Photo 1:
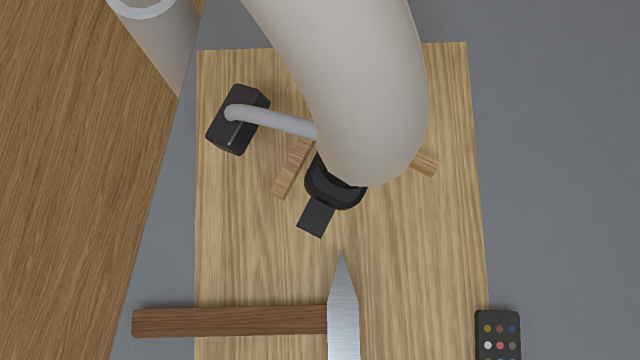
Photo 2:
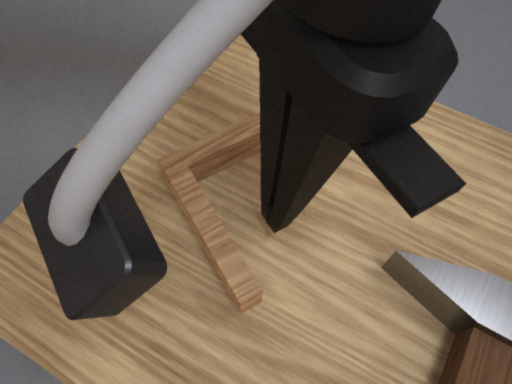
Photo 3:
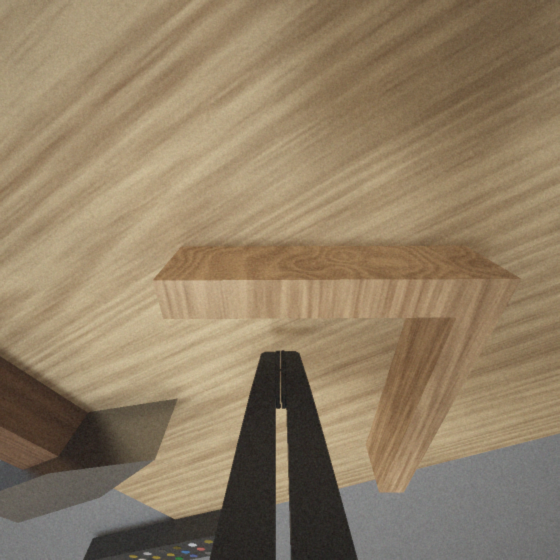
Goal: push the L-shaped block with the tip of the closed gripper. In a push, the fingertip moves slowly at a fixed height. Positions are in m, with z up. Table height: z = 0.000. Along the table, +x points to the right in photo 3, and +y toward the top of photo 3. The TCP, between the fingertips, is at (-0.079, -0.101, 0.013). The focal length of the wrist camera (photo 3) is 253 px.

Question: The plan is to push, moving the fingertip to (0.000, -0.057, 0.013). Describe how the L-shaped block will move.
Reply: It slides, and turns clockwise by about 15° (seen from above).
